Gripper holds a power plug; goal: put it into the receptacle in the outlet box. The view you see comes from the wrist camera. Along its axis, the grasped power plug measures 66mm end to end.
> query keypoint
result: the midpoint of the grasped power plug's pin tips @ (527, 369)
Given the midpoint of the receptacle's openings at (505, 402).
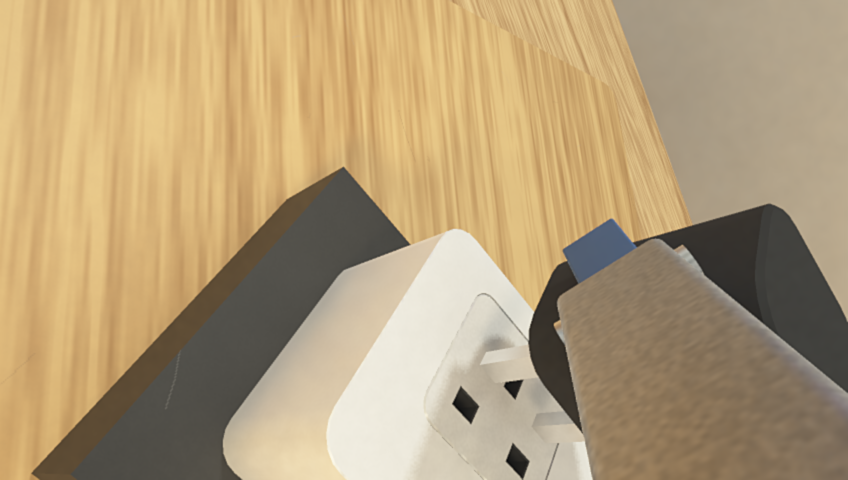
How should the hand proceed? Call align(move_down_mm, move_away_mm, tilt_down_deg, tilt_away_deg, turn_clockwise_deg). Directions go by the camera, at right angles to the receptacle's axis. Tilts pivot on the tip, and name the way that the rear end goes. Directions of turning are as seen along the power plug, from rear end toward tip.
align(7.4, -2.4, 0, -1, -2)

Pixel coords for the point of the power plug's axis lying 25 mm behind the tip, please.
(615, 356)

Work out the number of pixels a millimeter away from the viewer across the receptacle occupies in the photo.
2.6

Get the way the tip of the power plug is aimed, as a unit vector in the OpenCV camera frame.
[-0.68, 0.26, 0.69]

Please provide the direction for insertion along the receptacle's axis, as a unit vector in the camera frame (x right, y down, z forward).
[-0.67, 0.25, 0.70]

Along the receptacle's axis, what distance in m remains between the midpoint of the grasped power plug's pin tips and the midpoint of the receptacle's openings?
0.0066 m

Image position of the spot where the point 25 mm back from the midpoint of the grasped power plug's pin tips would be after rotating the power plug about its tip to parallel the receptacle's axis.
(615, 357)
